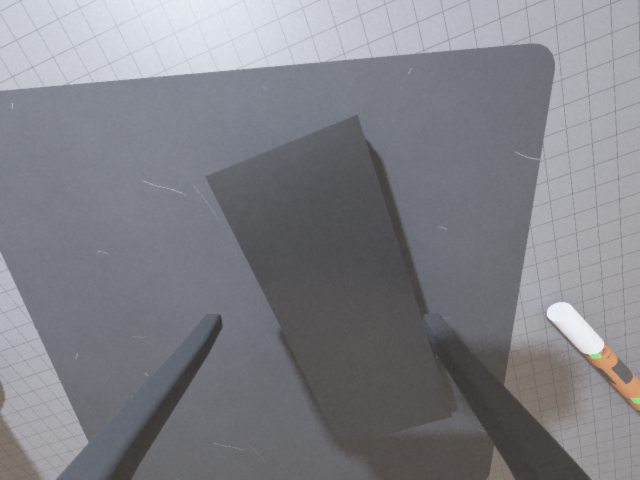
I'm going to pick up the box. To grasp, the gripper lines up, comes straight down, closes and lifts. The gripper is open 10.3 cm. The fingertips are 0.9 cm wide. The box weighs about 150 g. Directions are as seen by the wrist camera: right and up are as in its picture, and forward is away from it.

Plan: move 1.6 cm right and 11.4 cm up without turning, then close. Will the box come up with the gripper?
No

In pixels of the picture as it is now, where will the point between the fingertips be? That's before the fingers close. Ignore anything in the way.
(353, 100)

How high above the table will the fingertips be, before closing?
2.1 cm
